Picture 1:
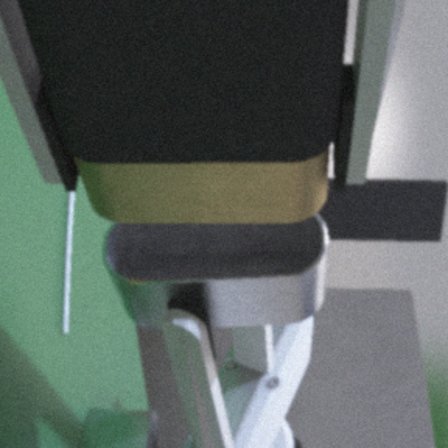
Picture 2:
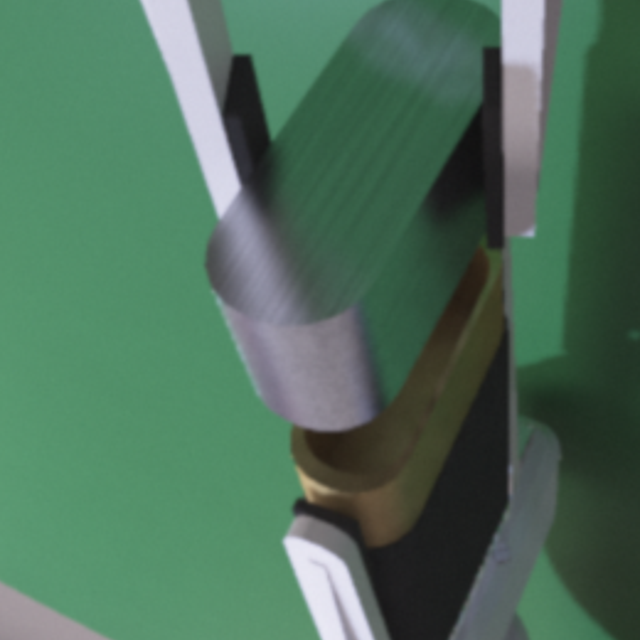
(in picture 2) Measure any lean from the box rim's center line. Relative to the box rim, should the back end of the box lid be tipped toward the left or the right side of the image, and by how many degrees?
Toward the right side, 2 degrees

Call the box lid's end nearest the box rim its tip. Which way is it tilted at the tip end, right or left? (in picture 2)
right

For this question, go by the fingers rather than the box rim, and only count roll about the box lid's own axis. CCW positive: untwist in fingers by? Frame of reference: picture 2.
+25°

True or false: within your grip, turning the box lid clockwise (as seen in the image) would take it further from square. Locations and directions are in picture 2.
True

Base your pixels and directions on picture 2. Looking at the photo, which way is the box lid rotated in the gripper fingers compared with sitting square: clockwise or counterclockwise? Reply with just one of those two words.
clockwise

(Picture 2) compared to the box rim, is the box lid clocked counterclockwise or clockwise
clockwise

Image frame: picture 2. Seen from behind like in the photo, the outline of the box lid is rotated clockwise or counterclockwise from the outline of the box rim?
clockwise

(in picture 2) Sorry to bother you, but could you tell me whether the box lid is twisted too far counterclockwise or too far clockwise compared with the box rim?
Clockwise
